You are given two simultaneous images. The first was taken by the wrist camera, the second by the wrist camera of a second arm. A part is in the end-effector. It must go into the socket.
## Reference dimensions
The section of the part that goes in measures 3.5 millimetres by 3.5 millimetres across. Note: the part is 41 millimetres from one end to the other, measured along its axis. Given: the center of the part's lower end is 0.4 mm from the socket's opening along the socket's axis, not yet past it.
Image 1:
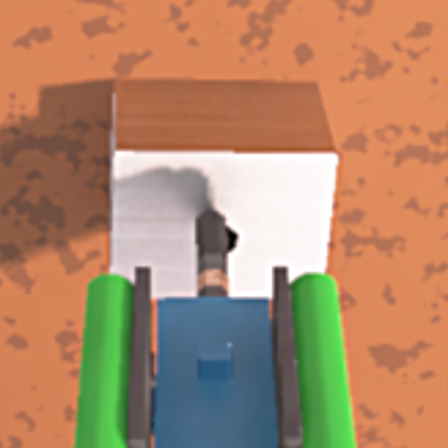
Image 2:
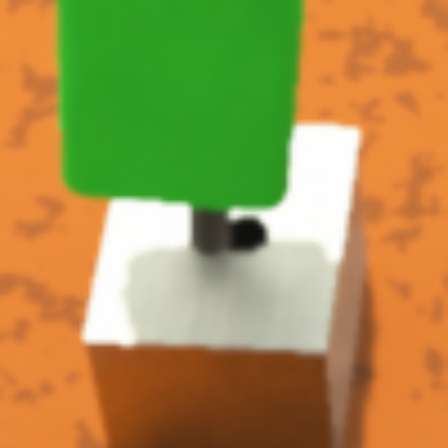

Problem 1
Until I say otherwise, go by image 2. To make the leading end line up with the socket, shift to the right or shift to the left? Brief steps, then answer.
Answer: Leading end at (209, 239), socket at (245, 233)
Gap along the axis ≈ 0.4 mm
Pushed straight in, it lands at (209, 242)
Its miss has a component of 36.3 px to the left
Scale that way ≈ 12.0 px/mm
Offset = 36.3 / 12.0 = 3.0 mm
Answer: Right
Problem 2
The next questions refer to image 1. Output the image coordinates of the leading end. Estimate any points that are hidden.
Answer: (211, 221)
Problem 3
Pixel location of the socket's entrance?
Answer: (219, 240)
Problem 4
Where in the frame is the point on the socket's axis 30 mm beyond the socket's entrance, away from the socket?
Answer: (242, 429)
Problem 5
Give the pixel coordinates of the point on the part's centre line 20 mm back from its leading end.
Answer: (213, 358)
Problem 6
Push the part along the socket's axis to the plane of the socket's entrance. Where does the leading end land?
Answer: (210, 219)
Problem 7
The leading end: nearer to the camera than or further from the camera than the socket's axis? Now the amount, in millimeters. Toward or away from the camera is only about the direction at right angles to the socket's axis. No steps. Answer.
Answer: 3.0 mm nearer
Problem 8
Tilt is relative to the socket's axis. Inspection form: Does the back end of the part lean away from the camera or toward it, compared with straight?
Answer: The back end leans 7° away from the camera.
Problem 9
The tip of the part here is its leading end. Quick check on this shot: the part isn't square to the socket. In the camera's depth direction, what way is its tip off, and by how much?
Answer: Toward the camera, 7°
